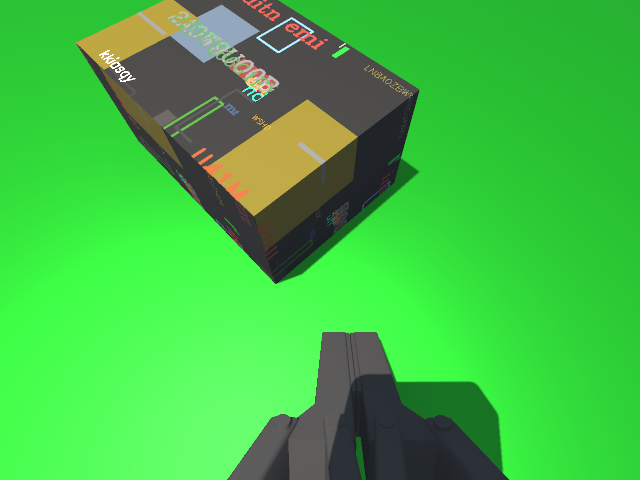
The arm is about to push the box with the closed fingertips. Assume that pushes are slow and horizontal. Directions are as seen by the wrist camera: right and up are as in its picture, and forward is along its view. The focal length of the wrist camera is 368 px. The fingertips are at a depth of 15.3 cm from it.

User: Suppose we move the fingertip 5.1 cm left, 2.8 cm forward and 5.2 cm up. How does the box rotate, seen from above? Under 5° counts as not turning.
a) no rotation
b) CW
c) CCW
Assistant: b
